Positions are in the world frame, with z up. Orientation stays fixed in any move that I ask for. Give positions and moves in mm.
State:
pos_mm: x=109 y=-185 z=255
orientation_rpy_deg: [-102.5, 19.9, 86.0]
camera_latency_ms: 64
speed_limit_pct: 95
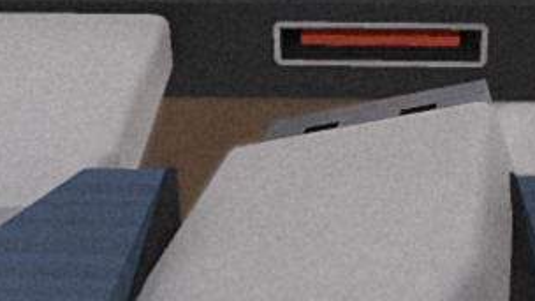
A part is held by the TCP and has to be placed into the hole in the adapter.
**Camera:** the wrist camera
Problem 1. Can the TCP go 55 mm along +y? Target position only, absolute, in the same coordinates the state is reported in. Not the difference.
x=109 y=-130 z=255
